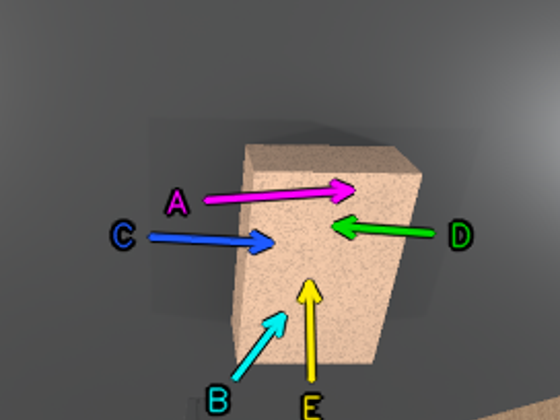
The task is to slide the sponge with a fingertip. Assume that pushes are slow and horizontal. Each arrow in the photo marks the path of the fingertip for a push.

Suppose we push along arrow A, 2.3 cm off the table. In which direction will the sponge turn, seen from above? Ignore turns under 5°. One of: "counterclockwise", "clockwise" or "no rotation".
clockwise
